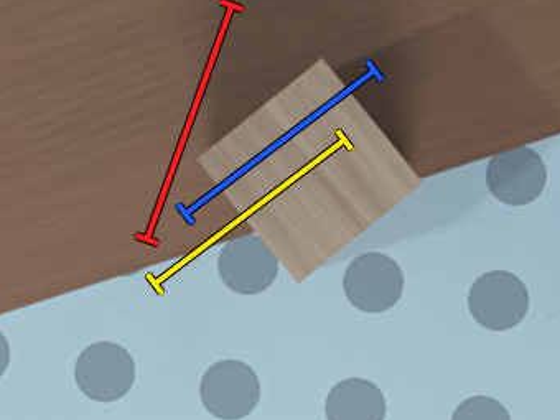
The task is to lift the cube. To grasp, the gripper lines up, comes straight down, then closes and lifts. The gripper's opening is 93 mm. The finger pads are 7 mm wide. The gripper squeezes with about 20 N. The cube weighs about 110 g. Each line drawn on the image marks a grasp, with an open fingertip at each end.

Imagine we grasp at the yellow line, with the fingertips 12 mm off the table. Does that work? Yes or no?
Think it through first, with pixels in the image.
Open fingertips: [154, 283] and [344, 140]
Way in: a finger hits the cube at [346, 124].
Answer: No
